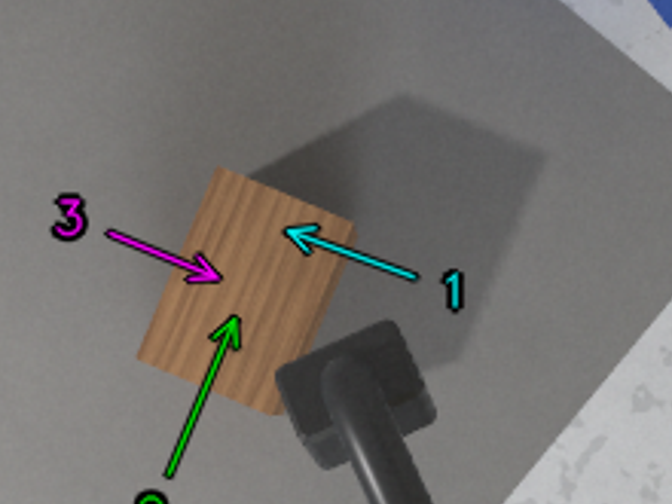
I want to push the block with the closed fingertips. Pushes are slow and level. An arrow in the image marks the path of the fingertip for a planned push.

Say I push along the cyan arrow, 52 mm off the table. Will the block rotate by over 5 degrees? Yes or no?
Yes
